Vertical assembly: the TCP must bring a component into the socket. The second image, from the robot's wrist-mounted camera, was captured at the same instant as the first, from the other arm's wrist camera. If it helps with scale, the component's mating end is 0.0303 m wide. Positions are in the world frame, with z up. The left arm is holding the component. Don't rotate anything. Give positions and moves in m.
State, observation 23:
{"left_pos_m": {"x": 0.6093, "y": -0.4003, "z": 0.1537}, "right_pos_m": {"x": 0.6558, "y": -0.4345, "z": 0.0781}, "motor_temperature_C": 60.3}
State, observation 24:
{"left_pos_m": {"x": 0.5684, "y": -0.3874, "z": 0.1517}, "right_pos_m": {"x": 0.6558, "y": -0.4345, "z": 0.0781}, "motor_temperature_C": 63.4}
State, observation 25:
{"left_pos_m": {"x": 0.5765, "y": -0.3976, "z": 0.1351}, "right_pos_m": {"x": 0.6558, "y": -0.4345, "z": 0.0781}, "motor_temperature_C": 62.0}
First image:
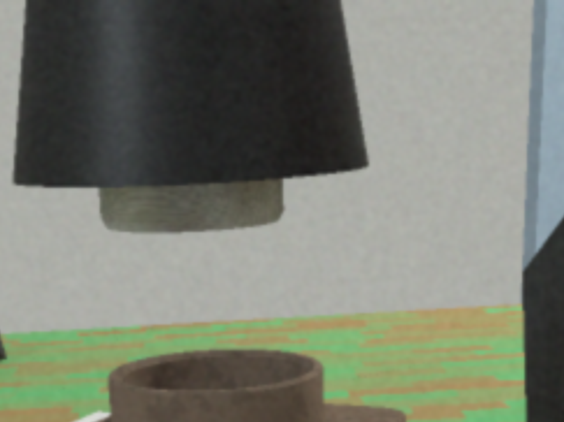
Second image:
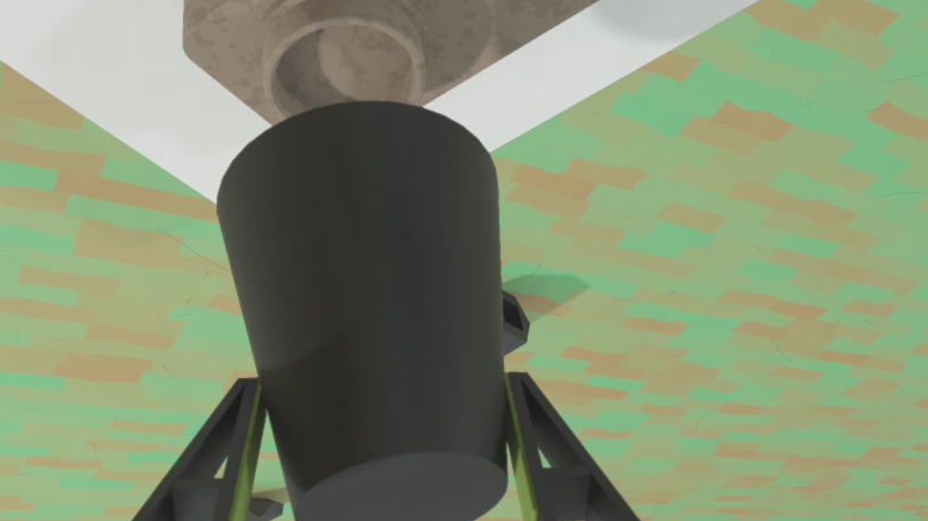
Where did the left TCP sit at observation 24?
{"x": 0.5684, "y": -0.3874, "z": 0.1517}
